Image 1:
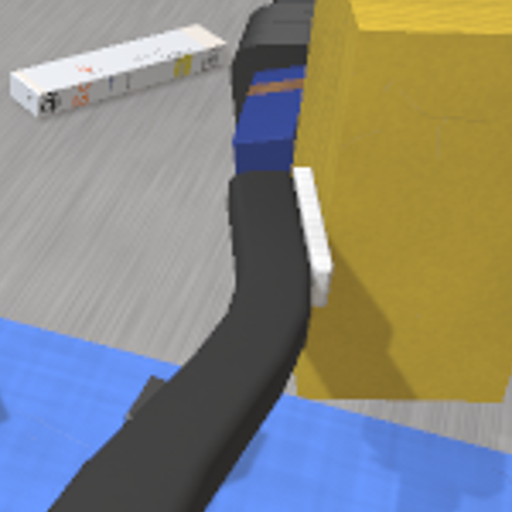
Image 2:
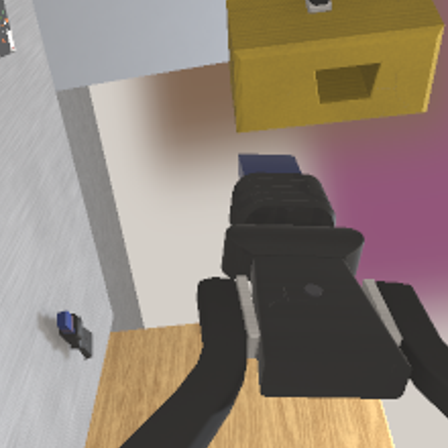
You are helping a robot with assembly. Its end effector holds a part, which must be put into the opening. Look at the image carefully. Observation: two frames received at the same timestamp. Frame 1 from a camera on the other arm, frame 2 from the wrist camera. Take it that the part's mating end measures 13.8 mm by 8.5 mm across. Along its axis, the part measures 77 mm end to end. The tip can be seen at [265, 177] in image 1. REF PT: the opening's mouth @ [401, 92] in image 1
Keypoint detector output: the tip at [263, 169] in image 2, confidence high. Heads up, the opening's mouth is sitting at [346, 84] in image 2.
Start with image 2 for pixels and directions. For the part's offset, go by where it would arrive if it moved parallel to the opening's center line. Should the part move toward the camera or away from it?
toward
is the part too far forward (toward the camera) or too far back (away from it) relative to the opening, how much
too far back, 8.4 mm
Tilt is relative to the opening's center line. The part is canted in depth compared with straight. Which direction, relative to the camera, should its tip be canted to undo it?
Toward the camera
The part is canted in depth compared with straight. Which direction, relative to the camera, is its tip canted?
Away from the camera
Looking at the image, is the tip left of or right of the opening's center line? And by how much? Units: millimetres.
left, 23.4 mm
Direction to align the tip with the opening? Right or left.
right
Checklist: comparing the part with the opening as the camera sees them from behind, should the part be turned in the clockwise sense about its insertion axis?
No
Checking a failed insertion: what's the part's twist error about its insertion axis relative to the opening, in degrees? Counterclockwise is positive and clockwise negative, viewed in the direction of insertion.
-10°
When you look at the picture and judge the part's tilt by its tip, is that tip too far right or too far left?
The tip is too far left.
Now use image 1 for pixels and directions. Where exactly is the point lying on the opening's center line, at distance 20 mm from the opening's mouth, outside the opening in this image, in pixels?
[373, 15]
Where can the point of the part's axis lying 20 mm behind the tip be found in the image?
[287, 99]
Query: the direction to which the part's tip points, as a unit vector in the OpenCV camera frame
[-0.25, 0.62, -0.74]
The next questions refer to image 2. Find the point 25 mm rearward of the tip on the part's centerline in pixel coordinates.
[280, 219]
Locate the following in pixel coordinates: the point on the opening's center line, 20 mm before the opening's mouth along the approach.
[361, 137]
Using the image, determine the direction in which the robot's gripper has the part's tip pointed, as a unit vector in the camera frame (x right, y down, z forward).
[-0.01, -0.59, 0.80]
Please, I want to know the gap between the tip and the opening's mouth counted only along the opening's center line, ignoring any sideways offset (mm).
12.4 mm
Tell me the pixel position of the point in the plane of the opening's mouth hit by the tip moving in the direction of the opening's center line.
[258, 137]
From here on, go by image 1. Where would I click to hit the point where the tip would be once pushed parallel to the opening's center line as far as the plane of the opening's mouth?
[273, 230]
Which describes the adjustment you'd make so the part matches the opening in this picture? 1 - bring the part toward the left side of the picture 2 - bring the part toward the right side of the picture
2
